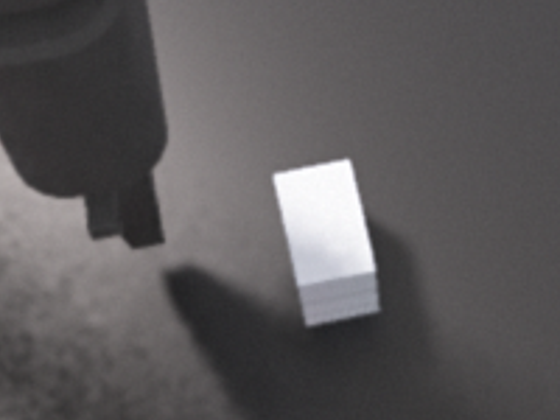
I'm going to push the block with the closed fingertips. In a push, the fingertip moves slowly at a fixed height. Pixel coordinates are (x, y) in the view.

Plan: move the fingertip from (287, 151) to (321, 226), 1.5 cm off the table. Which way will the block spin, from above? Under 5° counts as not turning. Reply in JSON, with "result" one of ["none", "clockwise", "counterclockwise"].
{"result": "none"}
